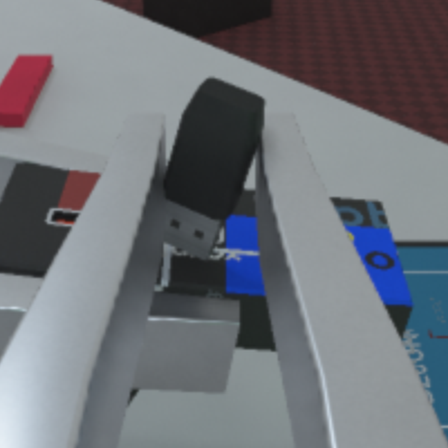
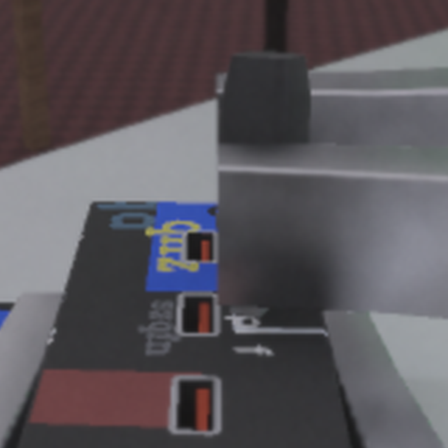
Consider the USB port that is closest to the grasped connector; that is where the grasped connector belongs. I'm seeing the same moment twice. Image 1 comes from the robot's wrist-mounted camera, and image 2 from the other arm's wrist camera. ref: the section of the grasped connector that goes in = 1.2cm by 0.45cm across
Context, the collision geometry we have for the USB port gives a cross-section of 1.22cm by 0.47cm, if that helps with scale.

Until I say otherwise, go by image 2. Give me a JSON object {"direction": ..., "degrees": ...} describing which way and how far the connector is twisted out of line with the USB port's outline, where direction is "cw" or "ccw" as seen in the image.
{"direction": "cw", "degrees": 19}
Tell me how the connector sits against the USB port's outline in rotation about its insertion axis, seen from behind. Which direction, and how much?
Clockwise, 19 degrees
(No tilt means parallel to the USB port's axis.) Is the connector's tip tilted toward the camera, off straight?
Yes.
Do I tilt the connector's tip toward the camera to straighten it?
No.
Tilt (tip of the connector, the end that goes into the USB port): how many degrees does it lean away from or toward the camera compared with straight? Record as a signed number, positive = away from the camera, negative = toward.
-9°
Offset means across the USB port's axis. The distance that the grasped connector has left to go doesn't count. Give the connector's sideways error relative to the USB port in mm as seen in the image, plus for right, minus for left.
+8.6 mm
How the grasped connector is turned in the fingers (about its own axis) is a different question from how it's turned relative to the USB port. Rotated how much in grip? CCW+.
-20°
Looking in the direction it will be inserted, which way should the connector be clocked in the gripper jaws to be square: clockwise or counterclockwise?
Counterclockwise
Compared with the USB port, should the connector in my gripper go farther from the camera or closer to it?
It should go farther from the camera.
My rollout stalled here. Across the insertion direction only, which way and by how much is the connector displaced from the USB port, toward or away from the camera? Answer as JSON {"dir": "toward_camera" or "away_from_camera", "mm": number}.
{"dir": "toward_camera", "mm": 1.4}
